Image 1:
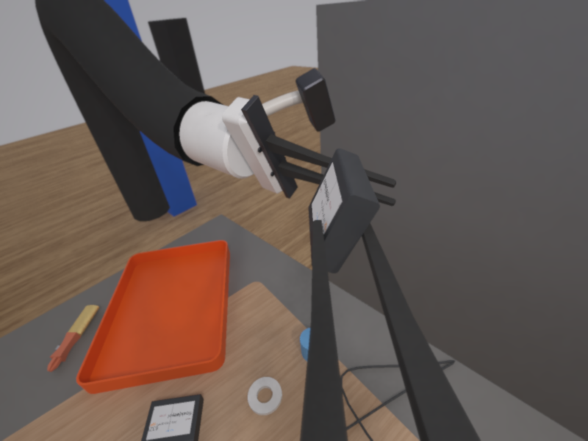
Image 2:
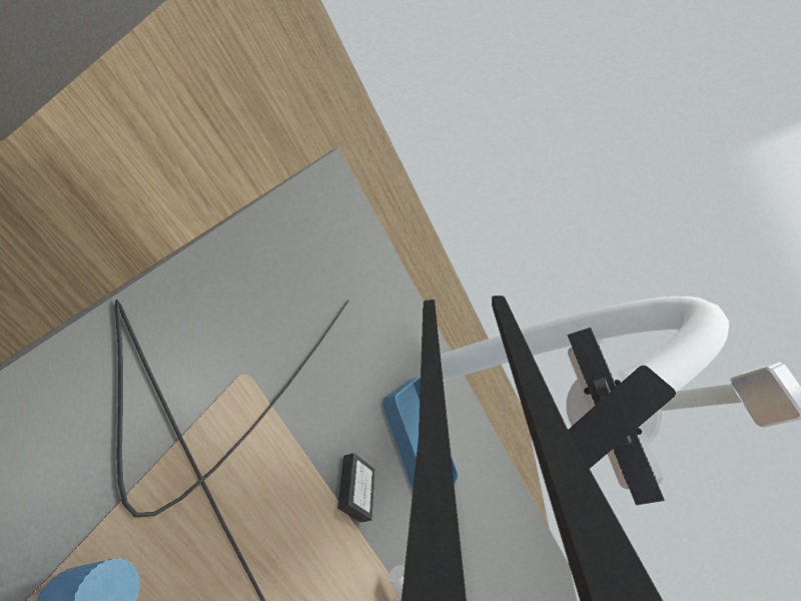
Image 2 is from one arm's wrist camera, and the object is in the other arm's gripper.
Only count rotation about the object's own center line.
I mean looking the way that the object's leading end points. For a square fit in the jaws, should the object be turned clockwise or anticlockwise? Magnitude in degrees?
Anticlockwise, 26°
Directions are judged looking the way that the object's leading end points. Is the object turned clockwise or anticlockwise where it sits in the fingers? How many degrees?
Clockwise, 26°
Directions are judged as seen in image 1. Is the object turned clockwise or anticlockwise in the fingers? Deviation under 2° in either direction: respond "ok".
Clockwise
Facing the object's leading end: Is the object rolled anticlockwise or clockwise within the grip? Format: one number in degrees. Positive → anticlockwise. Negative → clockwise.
26
